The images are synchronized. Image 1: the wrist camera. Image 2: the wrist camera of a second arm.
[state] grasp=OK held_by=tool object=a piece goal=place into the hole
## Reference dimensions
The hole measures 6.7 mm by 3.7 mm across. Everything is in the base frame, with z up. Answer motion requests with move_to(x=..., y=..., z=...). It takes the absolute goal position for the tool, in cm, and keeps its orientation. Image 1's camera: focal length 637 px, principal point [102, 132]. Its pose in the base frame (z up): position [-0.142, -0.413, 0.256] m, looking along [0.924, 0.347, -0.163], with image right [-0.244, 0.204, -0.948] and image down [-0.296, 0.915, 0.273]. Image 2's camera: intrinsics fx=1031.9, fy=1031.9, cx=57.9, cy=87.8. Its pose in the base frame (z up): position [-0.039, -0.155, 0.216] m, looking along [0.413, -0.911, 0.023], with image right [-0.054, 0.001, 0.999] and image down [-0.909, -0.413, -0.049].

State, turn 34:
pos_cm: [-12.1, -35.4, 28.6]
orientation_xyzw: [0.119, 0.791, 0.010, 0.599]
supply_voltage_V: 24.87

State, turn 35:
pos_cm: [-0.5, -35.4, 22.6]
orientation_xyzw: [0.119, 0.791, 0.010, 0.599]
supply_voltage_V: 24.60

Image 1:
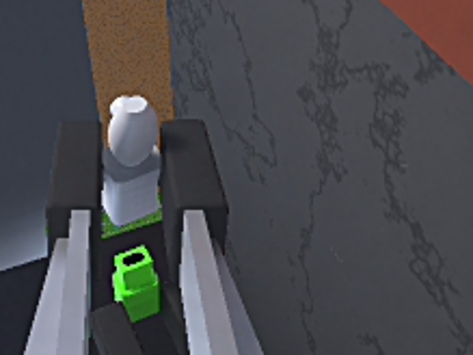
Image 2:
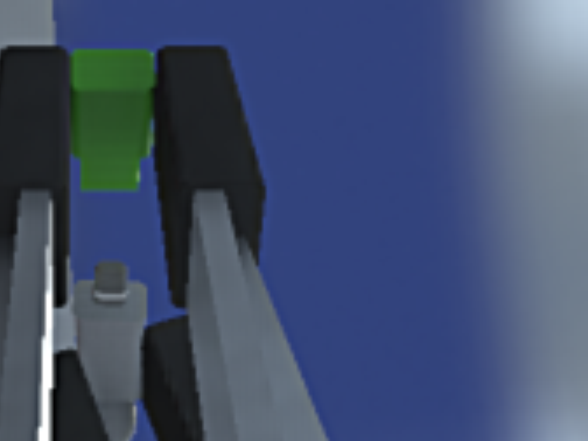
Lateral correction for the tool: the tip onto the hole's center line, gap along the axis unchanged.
move_to(x=-0.3, y=-35.5, z=22.5)
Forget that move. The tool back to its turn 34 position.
move_to(x=-12.1, y=-35.4, z=28.6)
